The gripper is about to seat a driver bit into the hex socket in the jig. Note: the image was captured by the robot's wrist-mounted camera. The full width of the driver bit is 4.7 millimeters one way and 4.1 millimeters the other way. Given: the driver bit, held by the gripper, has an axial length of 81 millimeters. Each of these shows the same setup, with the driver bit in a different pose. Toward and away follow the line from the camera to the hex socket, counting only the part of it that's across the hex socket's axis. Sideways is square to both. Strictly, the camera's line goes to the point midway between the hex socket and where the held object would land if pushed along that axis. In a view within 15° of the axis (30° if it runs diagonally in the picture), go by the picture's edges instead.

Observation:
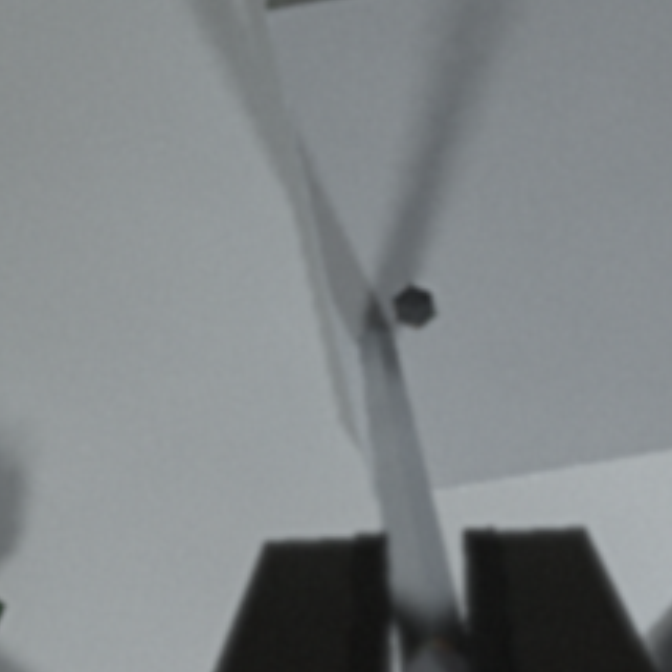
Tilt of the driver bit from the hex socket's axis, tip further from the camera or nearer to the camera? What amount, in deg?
9.1 degrees further
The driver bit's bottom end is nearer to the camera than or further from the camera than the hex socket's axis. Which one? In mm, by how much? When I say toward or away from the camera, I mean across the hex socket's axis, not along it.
4.3 mm further
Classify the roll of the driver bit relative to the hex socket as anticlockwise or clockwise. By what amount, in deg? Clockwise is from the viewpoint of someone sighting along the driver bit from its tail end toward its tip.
7.7 degrees clockwise
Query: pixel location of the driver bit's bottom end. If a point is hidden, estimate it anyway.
(376, 345)

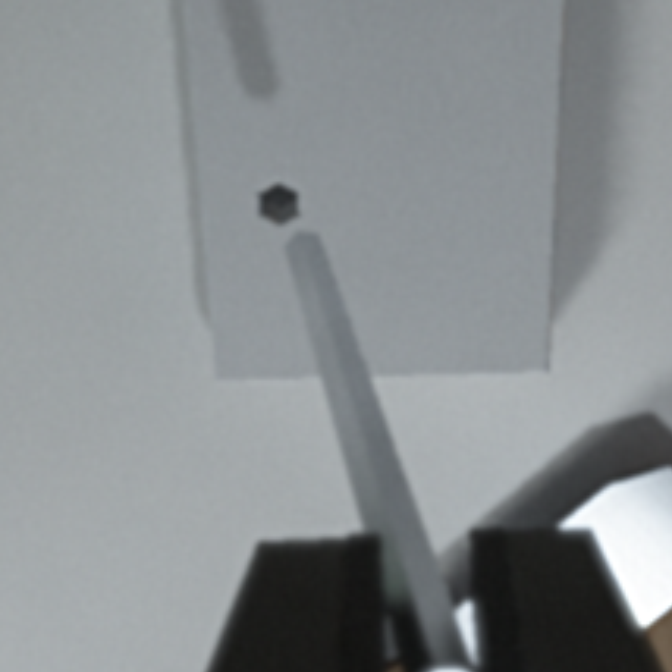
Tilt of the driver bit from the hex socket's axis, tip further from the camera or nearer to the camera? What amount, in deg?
3.9 degrees further
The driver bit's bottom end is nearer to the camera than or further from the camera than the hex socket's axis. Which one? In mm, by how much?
0.9 mm nearer
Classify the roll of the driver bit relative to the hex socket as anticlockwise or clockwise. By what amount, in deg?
17.5 degrees anticlockwise
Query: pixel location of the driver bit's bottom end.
(304, 248)

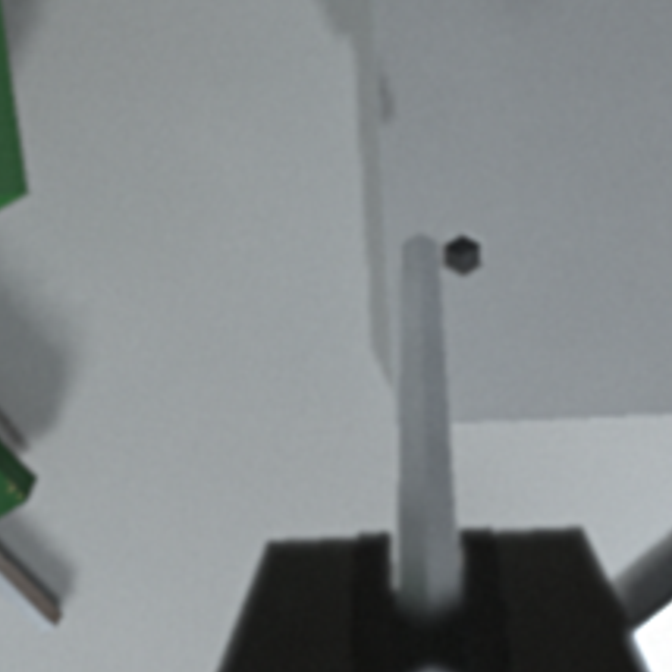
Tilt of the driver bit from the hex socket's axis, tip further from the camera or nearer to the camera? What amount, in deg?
4.4 degrees further
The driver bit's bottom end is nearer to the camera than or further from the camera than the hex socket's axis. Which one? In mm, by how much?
6.6 mm nearer
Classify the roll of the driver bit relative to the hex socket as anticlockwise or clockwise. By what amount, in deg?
0.0 degrees
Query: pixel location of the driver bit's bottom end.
(420, 252)

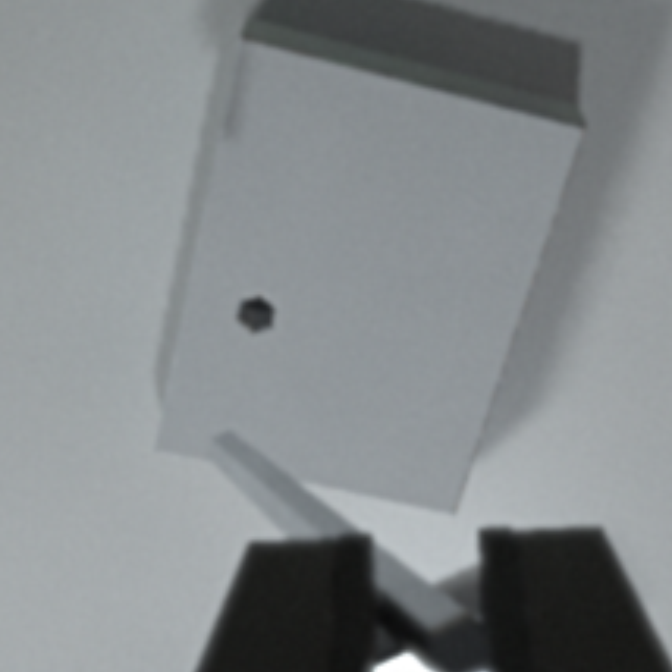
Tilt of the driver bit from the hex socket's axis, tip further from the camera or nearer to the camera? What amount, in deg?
25.5 degrees further
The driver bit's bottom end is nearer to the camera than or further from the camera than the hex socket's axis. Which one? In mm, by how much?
3.3 mm further
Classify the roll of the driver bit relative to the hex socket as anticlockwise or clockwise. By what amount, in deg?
2.5 degrees anticlockwise
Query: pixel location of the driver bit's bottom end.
(226, 450)

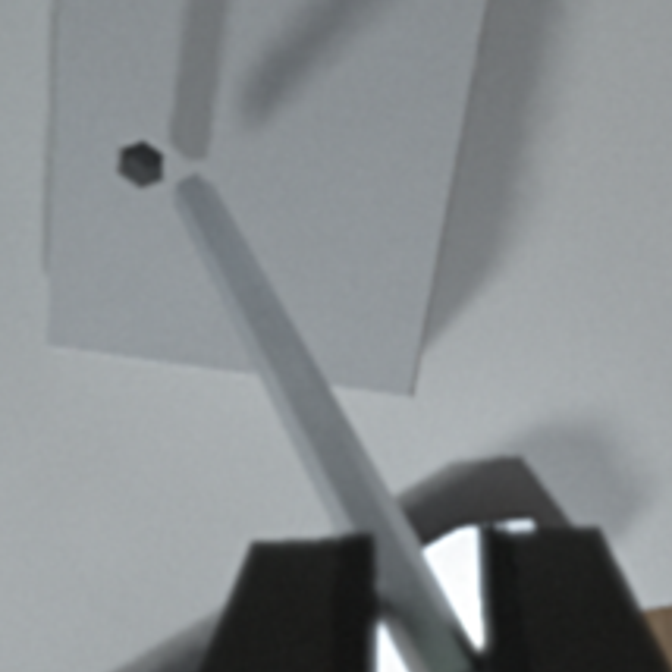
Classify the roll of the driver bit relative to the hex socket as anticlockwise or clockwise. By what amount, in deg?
0.6 degrees clockwise
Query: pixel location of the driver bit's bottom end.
(193, 193)

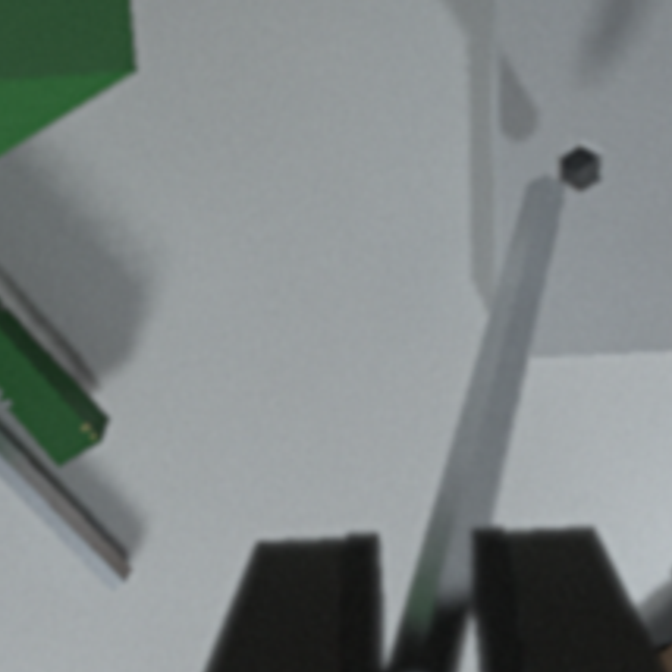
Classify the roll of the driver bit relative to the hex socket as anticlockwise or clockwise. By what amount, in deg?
4.1 degrees clockwise
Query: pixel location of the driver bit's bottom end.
(545, 193)

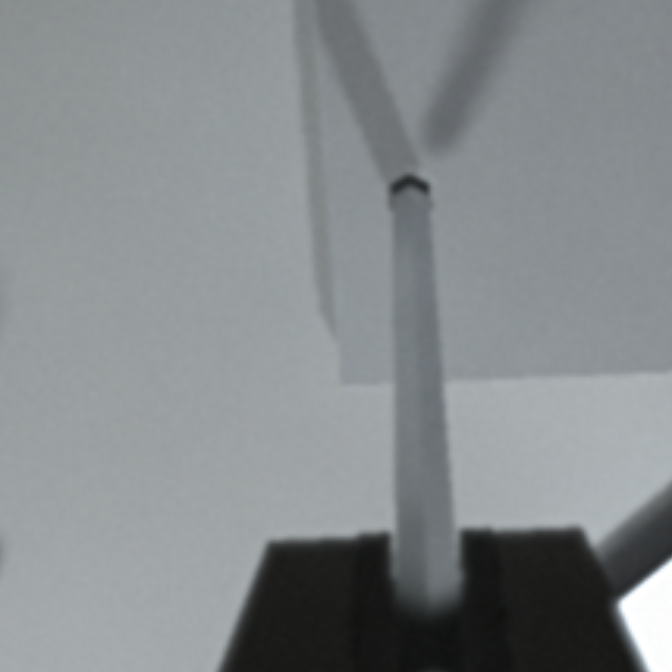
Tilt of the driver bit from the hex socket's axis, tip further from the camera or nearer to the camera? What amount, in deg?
0.0 degrees
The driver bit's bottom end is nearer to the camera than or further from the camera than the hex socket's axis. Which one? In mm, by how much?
0.0 mm
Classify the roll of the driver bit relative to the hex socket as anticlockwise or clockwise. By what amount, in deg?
0.0 degrees
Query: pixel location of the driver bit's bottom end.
(411, 205)

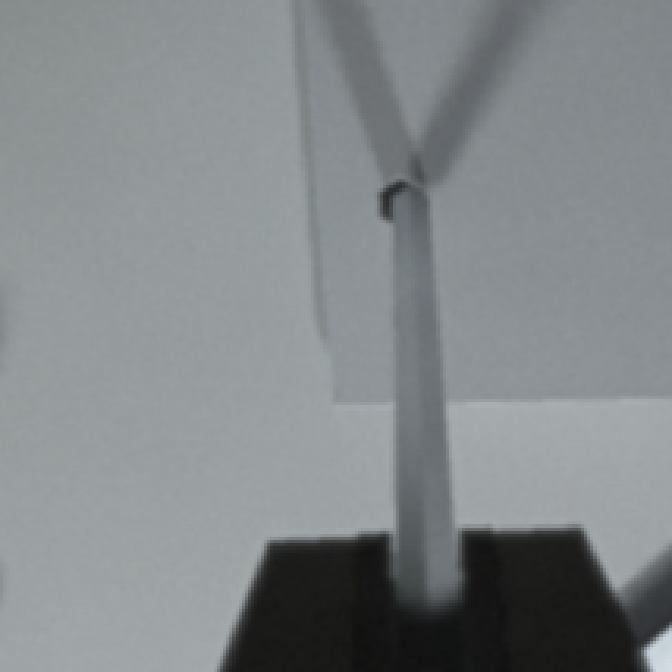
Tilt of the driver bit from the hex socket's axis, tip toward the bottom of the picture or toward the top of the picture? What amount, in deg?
8.2 degrees up
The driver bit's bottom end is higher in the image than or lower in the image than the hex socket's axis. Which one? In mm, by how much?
0.1 mm higher
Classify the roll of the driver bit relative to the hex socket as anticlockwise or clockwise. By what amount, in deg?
0.9 degrees clockwise
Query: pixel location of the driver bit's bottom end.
(411, 205)
